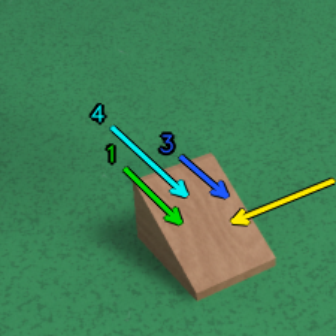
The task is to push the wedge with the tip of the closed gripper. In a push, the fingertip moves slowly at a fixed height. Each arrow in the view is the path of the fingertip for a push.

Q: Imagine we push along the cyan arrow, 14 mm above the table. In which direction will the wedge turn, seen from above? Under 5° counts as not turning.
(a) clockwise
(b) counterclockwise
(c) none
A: c
